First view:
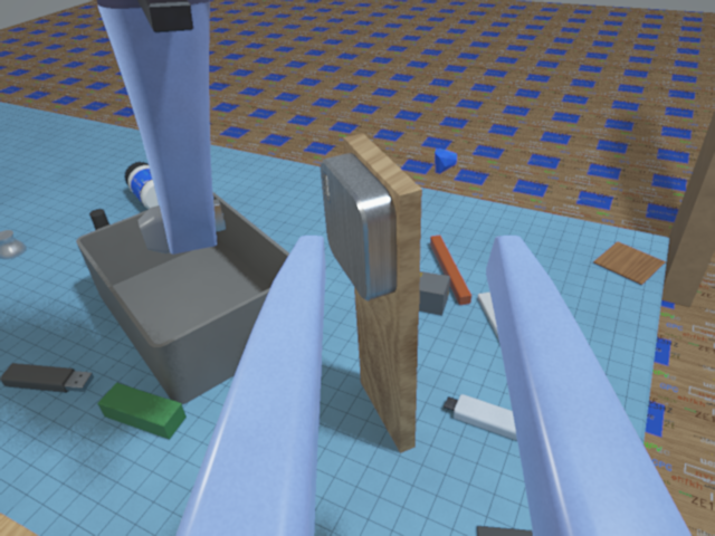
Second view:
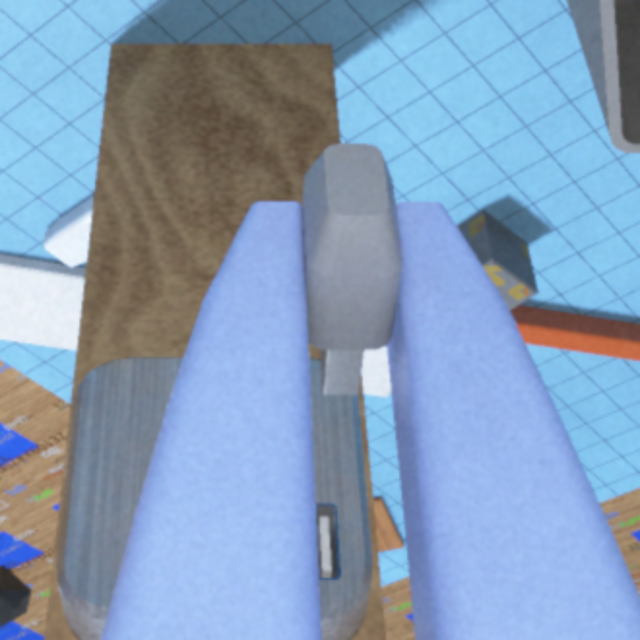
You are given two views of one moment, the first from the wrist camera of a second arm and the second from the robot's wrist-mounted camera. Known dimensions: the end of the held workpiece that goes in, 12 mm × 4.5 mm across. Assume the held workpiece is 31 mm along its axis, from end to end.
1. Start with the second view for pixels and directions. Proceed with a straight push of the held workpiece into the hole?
Yes. It's lined up and straight, so guide it straight in.
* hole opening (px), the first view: [326, 187]
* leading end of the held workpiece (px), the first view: [222, 214]
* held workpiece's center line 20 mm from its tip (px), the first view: [171, 227]
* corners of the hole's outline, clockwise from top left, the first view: [323, 171], [327, 176], [329, 202], [325, 197]
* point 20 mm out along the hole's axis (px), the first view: [281, 198]
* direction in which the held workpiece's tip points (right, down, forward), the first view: [0.92, -0.28, 0.28]
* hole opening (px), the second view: [319, 540]
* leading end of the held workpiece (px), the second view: [338, 358]
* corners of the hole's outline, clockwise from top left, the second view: [301, 505], [334, 505], [339, 578], [304, 578]
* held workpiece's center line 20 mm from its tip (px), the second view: [348, 248]
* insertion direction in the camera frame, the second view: [0.00, 0.68, 0.73]
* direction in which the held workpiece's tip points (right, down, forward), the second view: [0.00, 0.68, 0.73]
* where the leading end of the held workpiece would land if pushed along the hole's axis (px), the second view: [319, 540]
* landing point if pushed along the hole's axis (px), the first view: [326, 187]
